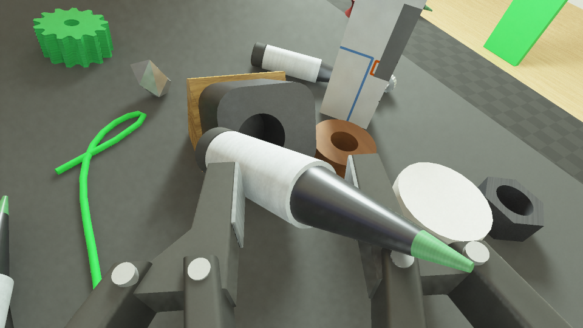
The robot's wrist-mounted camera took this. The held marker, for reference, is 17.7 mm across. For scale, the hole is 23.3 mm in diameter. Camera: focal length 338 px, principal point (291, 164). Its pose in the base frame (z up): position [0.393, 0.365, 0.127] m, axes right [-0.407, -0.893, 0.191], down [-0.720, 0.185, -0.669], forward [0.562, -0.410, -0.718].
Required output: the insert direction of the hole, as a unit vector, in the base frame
[0.85, 0.00, -0.53]

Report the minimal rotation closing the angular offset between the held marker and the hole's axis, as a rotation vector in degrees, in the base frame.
[-7, 2, -11]

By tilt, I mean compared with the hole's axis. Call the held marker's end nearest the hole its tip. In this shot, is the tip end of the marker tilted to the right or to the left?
It's tilted to the left.

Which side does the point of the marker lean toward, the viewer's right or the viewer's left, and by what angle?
The viewer's left, 13°

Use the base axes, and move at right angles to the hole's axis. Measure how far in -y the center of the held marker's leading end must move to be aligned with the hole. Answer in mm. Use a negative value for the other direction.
25.6
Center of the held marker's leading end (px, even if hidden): (217, 151)
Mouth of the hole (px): (261, 139)
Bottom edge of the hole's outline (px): (262, 164)
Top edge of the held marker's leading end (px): (215, 129)
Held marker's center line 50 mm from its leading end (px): (311, 194)
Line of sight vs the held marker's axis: 30 degrees
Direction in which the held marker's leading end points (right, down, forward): [-0.63, -0.24, 0.73]
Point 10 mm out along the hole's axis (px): (270, 143)
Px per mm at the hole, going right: 2.1
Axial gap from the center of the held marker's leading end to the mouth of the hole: 21.7 mm
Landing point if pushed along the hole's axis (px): (203, 139)
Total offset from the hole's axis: 25.9 mm
